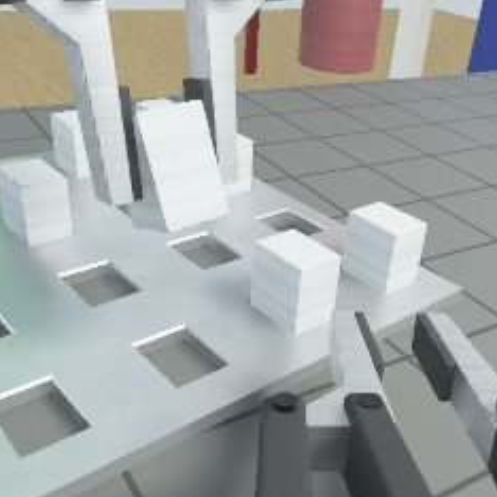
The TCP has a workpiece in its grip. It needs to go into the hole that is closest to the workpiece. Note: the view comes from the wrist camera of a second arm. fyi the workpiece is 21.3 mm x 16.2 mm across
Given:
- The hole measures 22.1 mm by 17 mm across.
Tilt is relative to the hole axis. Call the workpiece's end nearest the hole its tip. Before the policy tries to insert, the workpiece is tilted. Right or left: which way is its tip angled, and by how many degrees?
Right, 15 degrees

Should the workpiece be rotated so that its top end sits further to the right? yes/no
yes

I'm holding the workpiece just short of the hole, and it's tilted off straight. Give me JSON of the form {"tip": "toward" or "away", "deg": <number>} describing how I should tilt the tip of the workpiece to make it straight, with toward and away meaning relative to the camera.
{"tip": "away", "deg": 17}

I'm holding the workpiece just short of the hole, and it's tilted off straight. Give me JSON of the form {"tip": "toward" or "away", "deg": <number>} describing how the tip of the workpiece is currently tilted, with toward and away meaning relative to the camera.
{"tip": "toward", "deg": 17}

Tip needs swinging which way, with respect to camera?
Away from the camera.
